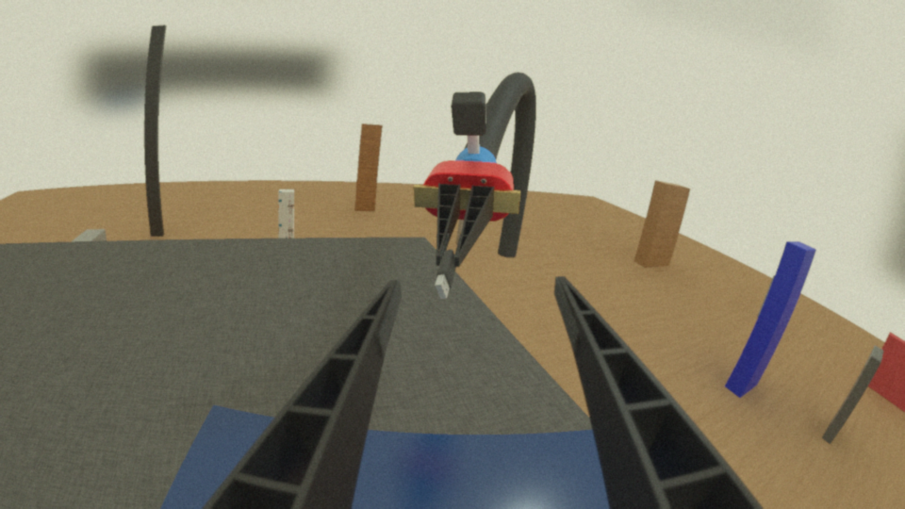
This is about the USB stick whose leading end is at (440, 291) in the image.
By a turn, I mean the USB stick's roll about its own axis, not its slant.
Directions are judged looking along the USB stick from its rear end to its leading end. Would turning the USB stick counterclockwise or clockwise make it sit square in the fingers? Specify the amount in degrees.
counterclockwise, 18 degrees
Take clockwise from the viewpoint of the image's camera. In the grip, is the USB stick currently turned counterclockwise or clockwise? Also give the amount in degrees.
counterclockwise, 18 degrees
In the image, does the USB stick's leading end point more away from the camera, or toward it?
toward
